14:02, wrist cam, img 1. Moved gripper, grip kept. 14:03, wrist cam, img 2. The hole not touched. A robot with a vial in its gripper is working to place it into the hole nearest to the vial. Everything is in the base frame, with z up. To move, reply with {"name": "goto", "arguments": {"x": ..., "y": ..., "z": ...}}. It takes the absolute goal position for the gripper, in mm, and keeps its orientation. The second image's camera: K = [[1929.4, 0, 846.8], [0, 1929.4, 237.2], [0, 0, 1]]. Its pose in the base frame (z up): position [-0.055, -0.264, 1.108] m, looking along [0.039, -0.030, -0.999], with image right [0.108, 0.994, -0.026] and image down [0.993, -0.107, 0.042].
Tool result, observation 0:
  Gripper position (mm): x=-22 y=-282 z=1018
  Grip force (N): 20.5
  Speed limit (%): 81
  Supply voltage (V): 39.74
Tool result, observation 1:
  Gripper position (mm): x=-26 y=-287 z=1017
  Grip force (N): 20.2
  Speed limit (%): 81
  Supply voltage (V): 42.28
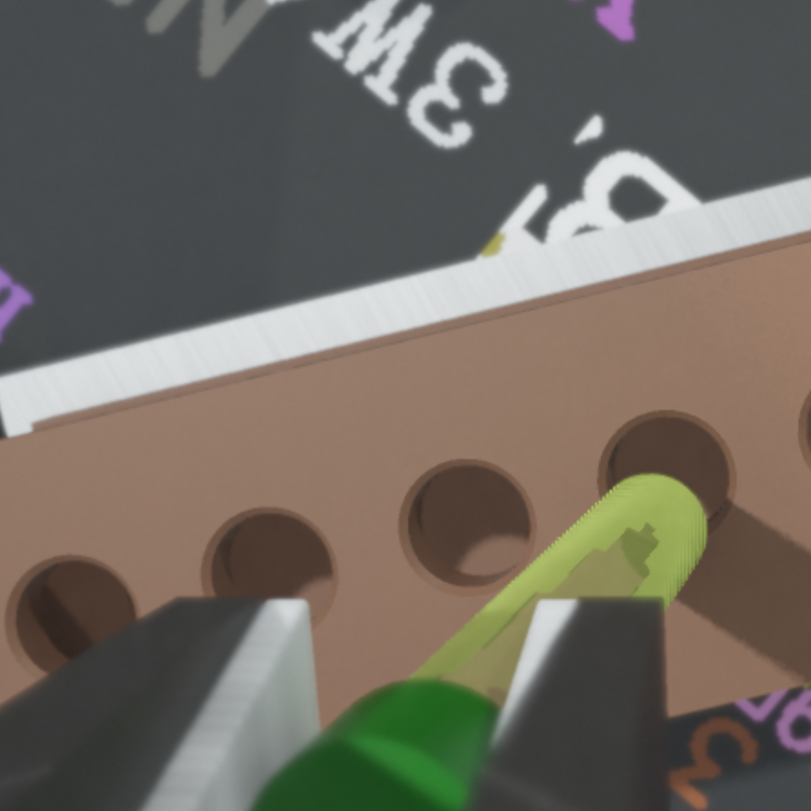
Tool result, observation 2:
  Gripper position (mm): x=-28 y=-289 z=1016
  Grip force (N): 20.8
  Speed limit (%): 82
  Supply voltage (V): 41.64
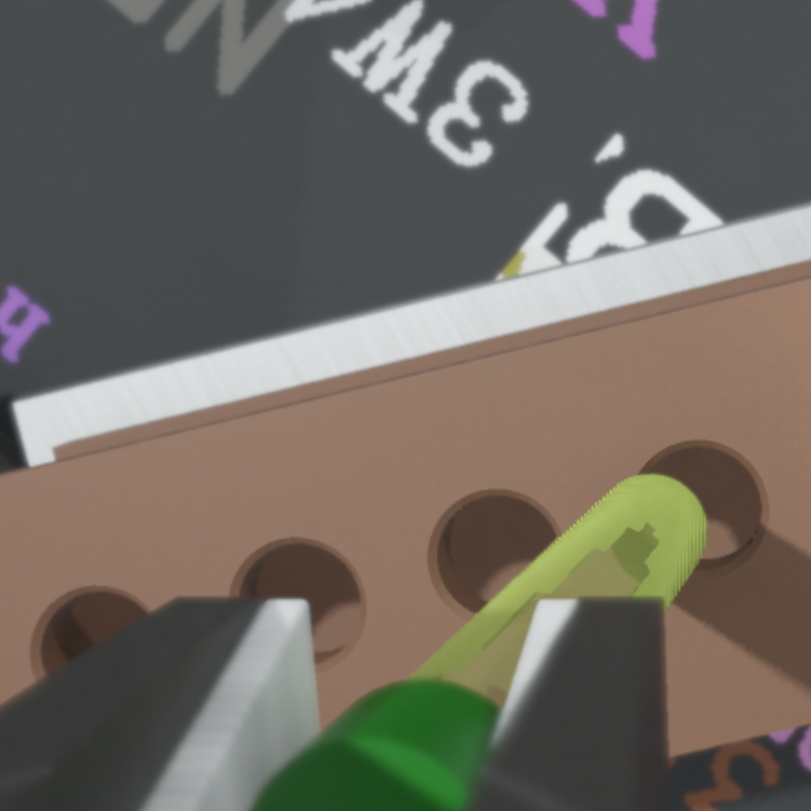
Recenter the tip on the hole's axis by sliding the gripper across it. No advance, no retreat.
{"name": "goto", "arguments": {"x": -29, "y": -285, "z": 1016}}

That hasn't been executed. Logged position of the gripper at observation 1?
x=-26 y=-287 z=1017
